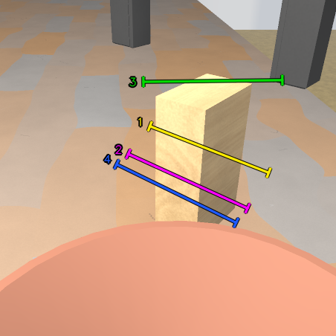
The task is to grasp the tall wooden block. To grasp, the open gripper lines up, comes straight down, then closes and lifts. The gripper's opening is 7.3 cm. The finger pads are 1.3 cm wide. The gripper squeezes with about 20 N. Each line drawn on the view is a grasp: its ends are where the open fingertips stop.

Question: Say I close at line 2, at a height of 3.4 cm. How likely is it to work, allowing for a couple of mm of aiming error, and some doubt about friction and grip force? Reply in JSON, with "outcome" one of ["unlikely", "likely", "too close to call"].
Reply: {"outcome": "likely"}
